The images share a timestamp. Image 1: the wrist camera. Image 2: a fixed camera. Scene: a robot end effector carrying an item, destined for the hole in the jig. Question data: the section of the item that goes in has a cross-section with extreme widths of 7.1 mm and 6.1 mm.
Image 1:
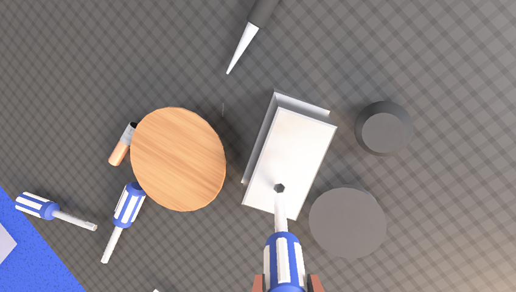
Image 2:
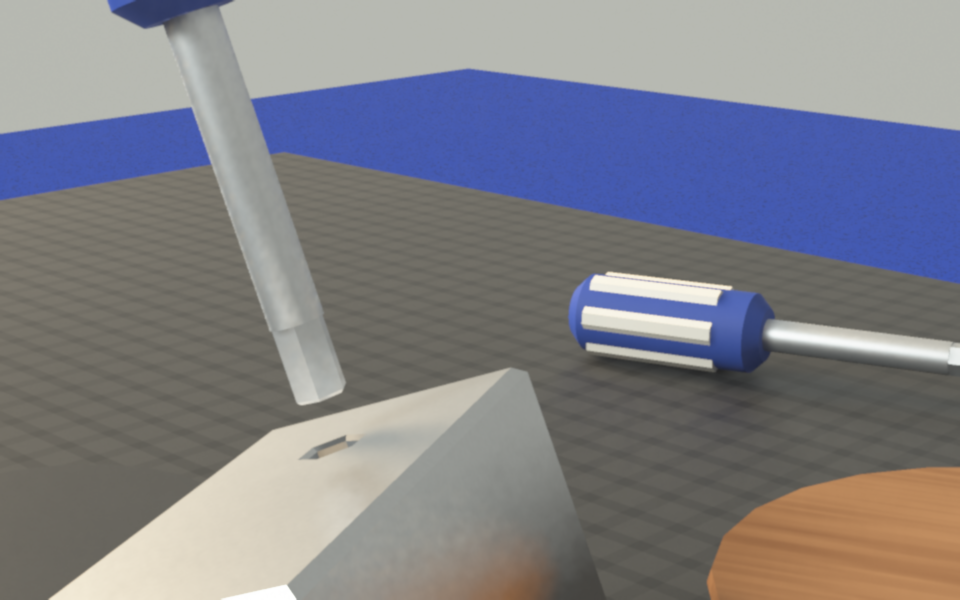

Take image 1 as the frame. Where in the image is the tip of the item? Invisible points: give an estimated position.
x=278, y=197

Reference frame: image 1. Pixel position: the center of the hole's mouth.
x=279, y=188

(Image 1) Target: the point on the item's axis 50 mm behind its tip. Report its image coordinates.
x=282, y=242

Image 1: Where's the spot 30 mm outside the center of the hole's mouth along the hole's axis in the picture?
x=282, y=212

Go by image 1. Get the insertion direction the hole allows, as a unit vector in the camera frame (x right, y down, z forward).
[0.00, -0.34, 0.94]

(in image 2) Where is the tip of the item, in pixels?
x=322, y=396

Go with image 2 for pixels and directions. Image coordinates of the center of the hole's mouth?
x=332, y=446

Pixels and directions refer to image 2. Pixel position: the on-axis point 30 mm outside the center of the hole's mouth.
x=248, y=220

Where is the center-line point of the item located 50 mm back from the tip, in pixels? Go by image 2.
x=190, y=13

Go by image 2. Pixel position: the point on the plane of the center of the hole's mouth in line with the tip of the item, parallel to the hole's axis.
x=338, y=438

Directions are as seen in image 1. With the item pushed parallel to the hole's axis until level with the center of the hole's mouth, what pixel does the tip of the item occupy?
x=278, y=193

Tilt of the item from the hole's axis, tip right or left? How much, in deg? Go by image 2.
Left, 1°

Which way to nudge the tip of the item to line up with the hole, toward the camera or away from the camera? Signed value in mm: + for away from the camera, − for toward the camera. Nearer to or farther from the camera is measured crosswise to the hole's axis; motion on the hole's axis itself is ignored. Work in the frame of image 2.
-3.5

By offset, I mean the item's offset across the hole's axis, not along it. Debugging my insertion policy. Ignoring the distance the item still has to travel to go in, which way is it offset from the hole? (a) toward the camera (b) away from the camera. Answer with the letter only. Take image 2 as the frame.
b

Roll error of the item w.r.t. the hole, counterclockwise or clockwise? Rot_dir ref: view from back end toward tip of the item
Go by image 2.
Counterclockwise

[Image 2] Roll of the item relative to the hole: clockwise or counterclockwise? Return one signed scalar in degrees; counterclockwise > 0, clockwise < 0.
+19

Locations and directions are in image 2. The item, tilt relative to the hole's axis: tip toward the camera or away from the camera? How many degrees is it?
Away, 1°

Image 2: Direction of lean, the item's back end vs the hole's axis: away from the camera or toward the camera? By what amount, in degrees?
Toward, 1°

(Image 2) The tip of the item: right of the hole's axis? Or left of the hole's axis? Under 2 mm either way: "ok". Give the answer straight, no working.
ok

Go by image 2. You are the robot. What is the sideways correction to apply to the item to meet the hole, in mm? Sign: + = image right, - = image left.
-1.1 mm

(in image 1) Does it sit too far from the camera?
Yes.
